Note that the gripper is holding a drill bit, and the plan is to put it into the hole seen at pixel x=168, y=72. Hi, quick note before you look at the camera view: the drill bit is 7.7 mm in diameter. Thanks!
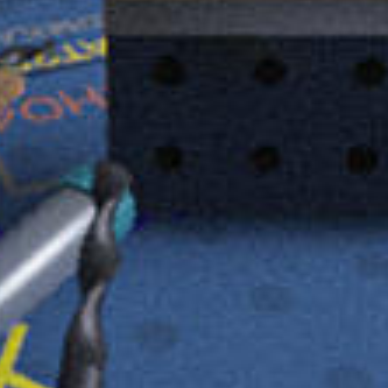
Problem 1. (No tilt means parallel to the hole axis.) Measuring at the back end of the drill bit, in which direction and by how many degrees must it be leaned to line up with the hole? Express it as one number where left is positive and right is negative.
-3.8°
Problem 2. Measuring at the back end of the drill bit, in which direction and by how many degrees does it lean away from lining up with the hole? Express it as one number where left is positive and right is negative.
+3.8°
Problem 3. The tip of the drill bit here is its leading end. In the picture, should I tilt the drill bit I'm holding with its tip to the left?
Yes
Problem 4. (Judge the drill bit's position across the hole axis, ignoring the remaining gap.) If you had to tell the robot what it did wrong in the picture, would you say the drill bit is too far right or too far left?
I'd say it's too far left.
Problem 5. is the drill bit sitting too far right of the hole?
no
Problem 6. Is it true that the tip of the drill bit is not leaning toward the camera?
No
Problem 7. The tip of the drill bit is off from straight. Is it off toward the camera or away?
toward
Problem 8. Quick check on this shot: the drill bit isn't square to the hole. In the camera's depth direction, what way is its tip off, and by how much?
Toward the camera, 16.0°
